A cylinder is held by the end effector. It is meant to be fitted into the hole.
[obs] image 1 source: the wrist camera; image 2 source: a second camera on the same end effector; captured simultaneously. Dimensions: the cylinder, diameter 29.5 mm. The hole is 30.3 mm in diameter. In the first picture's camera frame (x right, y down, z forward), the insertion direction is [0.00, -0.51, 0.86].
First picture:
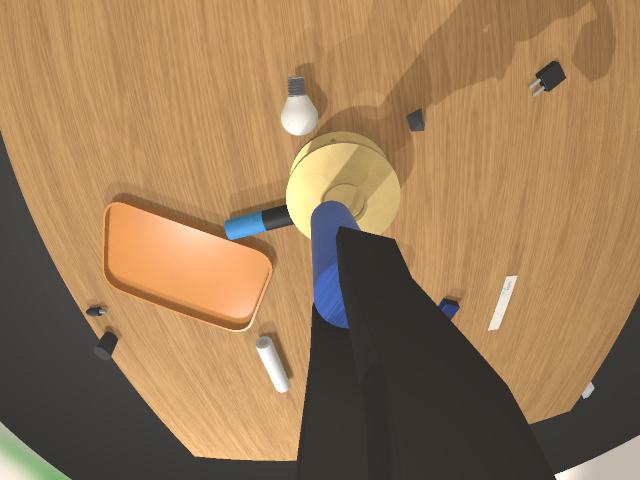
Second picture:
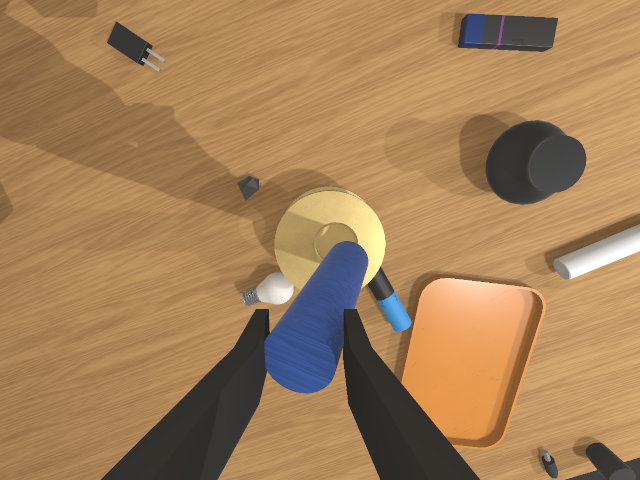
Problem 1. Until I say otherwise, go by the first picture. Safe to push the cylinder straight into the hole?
No. Swing the cylinder's back end 4° to the left and 14° away from the viewer, pivoting on its tip. Shift the cylinder 10 mm to the right and 5 mm toward the viewer. Then guide it straight in.
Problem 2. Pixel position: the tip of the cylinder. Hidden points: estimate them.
(331, 221)
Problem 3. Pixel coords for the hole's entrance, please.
(344, 204)
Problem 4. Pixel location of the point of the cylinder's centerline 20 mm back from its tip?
(333, 228)
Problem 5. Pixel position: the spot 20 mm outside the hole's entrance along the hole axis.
(346, 217)
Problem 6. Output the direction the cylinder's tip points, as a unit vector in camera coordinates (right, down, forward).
[-0.04, -0.29, 0.96]
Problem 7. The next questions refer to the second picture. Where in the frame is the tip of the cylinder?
(347, 260)
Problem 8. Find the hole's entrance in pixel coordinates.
(335, 244)
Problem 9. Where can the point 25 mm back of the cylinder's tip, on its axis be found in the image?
(341, 273)
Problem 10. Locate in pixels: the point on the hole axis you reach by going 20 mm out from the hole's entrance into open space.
(336, 252)
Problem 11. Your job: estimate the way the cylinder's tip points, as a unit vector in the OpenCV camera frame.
[0.24, -0.27, 0.93]
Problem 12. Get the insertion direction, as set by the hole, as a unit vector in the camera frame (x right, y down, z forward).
[0.00, -0.25, 0.97]
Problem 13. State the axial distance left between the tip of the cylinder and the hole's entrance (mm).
15
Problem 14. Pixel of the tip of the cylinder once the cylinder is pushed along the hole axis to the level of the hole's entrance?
(346, 254)
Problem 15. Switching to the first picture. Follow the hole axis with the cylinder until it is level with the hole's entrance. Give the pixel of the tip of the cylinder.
(330, 211)
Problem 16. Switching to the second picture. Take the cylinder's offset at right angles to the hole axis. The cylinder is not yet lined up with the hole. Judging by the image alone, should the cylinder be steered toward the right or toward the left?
Toward the left
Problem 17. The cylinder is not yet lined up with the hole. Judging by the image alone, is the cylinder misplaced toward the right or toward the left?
Toward the right
